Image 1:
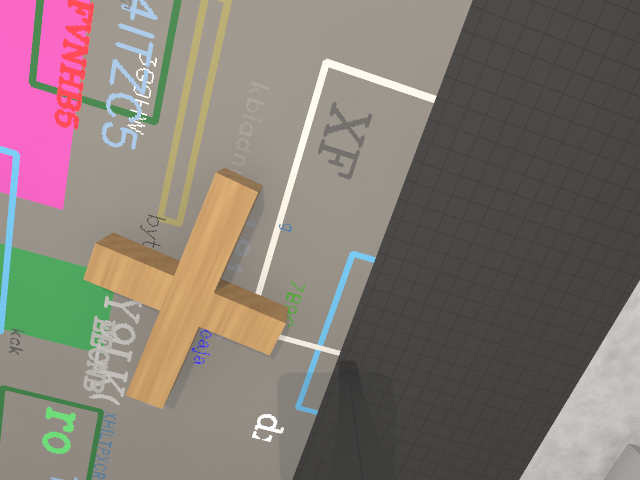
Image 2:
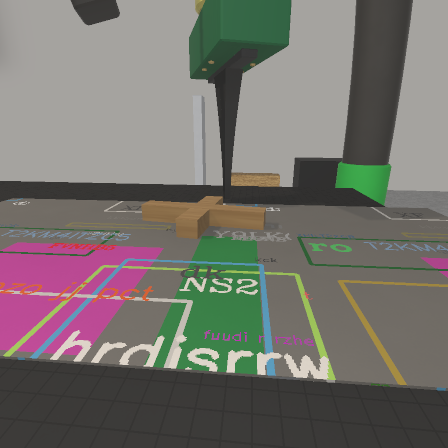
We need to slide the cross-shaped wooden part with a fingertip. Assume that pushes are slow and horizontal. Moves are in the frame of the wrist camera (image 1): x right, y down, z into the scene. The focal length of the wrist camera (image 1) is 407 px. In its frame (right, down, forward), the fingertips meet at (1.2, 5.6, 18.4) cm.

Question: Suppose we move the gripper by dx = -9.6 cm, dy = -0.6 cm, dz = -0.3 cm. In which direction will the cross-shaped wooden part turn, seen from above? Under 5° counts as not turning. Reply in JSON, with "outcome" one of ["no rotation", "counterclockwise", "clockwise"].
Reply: {"outcome": "clockwise"}
